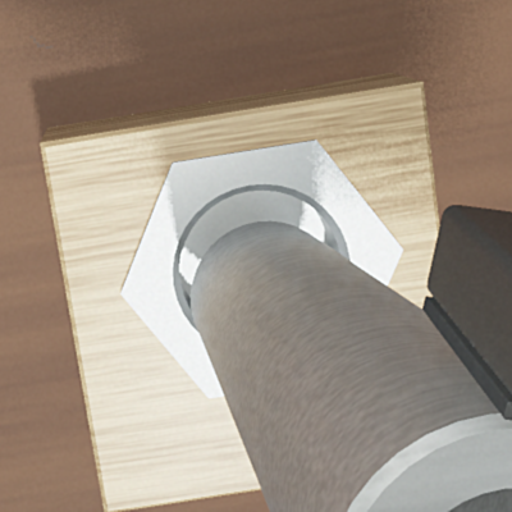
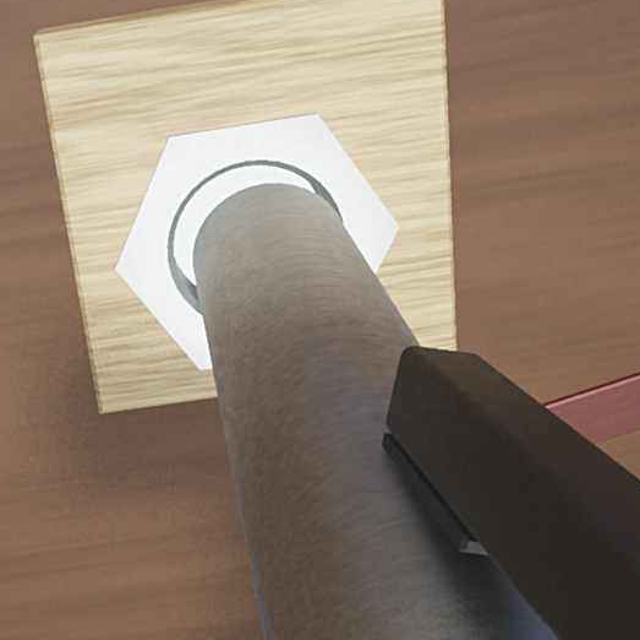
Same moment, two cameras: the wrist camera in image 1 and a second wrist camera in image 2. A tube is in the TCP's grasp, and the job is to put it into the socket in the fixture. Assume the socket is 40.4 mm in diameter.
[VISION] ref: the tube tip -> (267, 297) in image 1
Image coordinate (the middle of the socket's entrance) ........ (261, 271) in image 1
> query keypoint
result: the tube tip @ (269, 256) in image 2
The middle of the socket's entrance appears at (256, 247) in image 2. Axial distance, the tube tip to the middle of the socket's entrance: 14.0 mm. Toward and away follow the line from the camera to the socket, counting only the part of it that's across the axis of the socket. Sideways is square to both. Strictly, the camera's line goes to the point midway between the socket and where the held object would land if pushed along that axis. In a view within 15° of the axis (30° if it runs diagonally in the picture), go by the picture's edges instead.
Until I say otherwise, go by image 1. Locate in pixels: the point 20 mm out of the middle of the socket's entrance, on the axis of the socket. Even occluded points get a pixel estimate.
(275, 297)
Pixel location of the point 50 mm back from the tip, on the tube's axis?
(314, 356)
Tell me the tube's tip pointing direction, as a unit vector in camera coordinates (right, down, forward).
[-0.02, -0.05, 1.00]
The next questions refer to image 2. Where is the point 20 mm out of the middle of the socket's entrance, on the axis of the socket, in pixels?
(270, 272)
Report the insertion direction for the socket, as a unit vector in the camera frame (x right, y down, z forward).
[0.01, -0.32, 0.95]
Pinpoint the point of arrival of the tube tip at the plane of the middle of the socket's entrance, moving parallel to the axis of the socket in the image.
(259, 239)
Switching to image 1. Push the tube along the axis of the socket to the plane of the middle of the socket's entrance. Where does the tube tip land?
(258, 280)
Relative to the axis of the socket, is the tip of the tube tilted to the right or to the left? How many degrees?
left, 3°
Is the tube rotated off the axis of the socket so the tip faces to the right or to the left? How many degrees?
left, 3°
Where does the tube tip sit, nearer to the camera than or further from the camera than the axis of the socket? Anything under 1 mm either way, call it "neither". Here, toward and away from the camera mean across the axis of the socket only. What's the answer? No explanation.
further
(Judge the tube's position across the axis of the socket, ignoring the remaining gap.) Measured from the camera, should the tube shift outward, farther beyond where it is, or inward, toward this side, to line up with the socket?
Inward
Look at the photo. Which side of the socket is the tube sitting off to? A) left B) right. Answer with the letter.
A
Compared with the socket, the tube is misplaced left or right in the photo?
Left
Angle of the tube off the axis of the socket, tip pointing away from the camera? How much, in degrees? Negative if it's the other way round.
5
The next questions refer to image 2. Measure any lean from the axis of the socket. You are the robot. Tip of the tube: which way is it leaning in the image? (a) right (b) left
a
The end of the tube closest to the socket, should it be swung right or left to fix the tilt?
It should be swung left.
